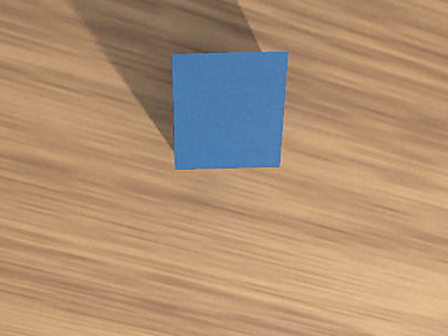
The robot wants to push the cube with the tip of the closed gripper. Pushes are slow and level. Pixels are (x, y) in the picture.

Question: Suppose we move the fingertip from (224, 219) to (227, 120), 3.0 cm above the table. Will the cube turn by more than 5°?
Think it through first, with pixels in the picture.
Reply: In the picture, it goes mostly up.
The center of mass is at (222, 109). Projected to the push's height, it's at (226, 112).
The push's line passes through the center of mass.
Pushing up, through the center of mass, slides it with almost no turn.
Answer: No
